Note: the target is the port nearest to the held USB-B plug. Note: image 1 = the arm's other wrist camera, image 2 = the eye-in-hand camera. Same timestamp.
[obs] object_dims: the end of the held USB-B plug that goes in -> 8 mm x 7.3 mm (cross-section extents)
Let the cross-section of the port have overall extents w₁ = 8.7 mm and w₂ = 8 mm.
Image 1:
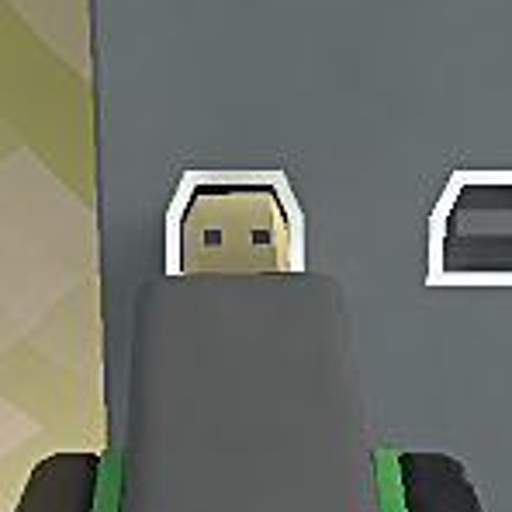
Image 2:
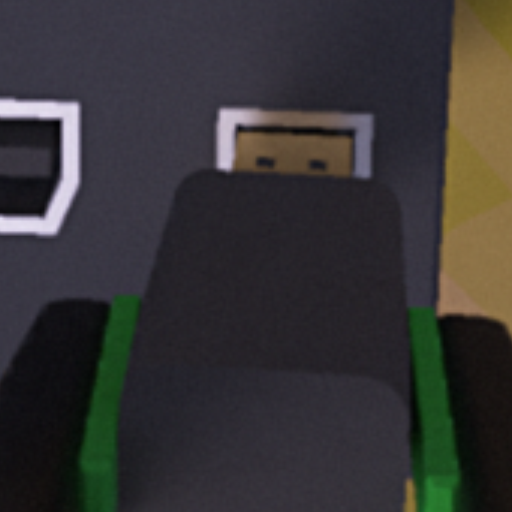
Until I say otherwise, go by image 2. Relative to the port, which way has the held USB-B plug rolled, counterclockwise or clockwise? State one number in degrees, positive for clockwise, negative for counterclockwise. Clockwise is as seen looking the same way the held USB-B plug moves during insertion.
0

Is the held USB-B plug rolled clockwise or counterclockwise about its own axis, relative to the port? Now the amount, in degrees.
0 deg

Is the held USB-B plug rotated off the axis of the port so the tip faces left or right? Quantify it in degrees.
2 deg right

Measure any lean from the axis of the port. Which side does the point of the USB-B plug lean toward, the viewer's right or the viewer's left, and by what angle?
The viewer's right, 2°

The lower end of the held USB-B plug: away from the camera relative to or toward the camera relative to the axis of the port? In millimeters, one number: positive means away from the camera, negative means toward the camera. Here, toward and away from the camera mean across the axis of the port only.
0.1

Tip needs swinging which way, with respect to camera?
Toward the camera.
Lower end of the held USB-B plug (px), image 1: [234, 231]
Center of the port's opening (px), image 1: [234, 228]
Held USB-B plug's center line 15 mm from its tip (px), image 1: [241, 366]
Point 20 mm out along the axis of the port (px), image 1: [231, 393]
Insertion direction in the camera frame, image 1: [0.00, -0.30, 0.95]
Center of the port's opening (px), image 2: [293, 177]
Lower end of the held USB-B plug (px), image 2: [293, 183]
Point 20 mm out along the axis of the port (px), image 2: [292, 337]
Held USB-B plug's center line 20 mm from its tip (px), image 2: [278, 315]
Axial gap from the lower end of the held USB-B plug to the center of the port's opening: 0.6 mm
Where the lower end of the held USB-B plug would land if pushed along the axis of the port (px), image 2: [293, 179]
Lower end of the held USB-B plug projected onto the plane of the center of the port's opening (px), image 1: [234, 227]
